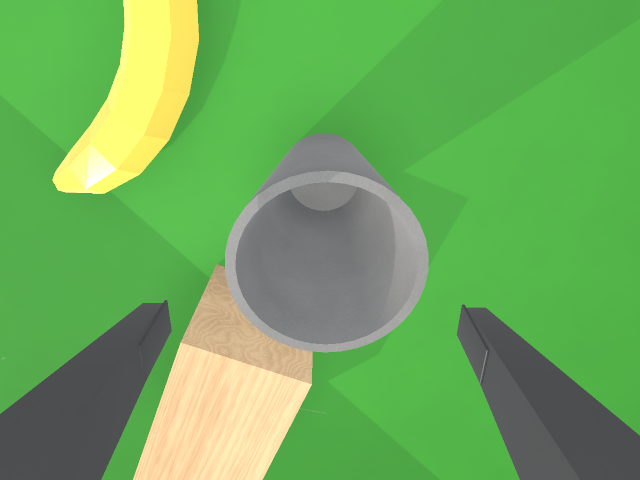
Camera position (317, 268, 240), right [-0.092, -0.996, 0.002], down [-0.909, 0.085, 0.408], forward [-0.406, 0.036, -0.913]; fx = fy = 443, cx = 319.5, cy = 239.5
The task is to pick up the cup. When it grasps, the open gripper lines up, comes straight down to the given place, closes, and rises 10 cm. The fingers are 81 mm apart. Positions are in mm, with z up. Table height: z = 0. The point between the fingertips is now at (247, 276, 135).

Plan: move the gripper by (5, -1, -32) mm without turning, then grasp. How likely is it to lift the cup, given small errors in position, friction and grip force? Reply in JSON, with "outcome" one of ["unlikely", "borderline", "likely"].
{"outcome": "likely"}

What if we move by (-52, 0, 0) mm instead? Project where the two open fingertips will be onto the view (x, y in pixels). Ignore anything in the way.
(206, 450) and (453, 452)

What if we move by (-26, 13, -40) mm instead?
(184, 317) and (393, 320)

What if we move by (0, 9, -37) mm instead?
(177, 258) and (403, 261)
